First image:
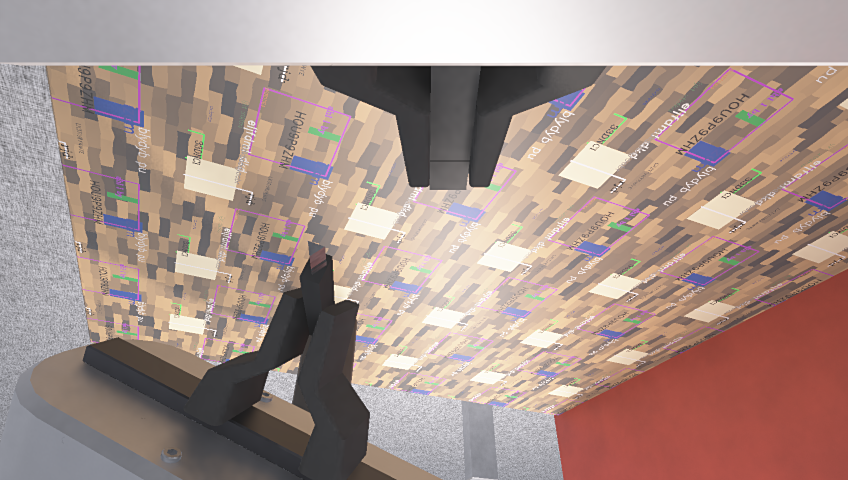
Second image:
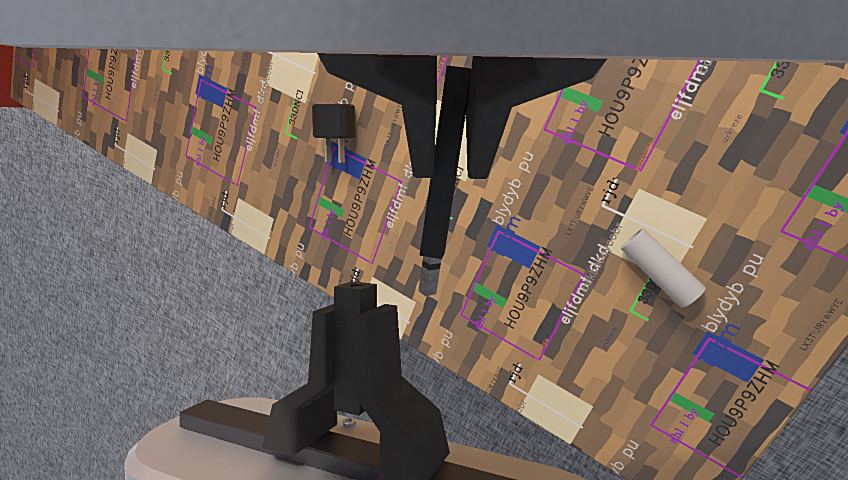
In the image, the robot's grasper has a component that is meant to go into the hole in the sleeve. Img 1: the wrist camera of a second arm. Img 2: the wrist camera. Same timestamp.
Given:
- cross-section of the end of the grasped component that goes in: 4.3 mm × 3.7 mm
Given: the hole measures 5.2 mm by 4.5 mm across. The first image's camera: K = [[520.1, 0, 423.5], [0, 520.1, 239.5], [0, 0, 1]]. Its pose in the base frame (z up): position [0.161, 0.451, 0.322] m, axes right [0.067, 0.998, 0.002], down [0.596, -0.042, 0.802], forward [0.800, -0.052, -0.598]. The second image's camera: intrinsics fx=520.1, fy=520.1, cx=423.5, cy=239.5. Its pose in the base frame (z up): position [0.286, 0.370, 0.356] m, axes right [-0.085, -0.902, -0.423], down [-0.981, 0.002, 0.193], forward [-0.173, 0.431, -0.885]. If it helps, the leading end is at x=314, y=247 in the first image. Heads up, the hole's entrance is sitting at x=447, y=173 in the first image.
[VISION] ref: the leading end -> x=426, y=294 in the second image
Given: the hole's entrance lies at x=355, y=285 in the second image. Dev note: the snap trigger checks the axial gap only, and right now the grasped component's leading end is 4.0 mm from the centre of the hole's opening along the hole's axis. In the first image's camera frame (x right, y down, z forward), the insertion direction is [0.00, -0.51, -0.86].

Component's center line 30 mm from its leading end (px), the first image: x=319, y=300
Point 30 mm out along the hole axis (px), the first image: x=443, y=239
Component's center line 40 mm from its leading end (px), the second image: x=452, y=116
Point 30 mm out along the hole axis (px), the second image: x=356, y=178
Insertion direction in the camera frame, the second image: [-0.02, 0.99, 0.11]
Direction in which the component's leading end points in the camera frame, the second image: [-0.14, 0.98, 0.15]
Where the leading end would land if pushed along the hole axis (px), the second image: x=426, y=311
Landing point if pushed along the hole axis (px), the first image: x=310, y=238
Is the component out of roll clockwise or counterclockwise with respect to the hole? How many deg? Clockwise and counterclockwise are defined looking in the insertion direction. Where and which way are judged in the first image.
Counterclockwise, 18°
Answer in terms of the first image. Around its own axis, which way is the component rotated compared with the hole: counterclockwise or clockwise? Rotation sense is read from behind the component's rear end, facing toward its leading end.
Counterclockwise
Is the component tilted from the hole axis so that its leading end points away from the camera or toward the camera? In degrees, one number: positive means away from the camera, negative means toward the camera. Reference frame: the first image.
-2
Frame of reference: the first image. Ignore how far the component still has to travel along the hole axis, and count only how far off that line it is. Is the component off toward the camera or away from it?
toward
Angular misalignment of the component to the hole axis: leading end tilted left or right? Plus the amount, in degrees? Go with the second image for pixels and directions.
Left, 7°
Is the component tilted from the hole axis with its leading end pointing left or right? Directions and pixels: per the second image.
Left
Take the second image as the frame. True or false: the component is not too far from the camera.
True
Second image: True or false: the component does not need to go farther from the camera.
False
